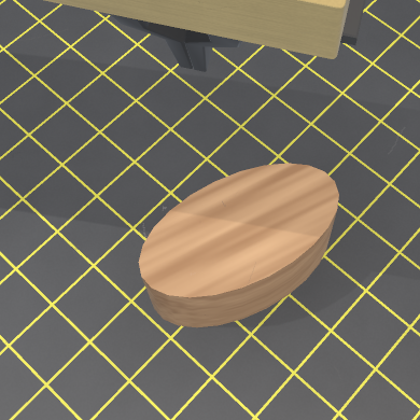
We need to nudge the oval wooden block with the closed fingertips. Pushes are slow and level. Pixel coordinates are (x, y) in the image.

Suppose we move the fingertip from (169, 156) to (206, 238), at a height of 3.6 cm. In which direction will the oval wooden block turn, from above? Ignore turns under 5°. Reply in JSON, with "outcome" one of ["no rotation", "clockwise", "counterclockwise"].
{"outcome": "counterclockwise"}

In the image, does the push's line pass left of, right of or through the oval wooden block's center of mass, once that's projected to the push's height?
Left of it

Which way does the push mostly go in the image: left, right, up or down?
down
